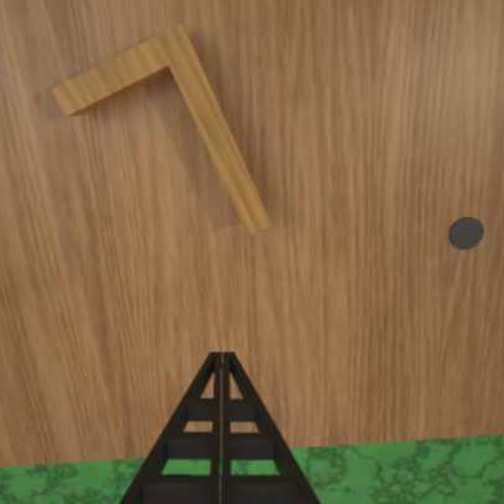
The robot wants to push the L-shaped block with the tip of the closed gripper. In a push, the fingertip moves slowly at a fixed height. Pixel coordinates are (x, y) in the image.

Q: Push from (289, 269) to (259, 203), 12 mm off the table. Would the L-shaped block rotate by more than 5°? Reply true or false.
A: false
